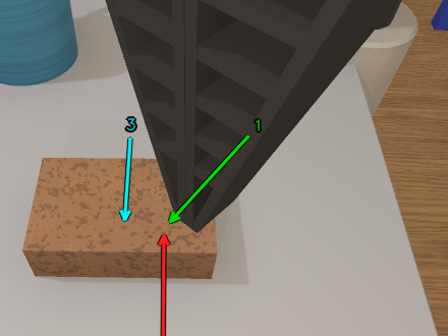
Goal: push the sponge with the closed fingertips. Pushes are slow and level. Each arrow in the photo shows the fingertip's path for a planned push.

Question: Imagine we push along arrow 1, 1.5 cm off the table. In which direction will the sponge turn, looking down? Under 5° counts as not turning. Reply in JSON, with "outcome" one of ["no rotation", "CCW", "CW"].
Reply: {"outcome": "CW"}
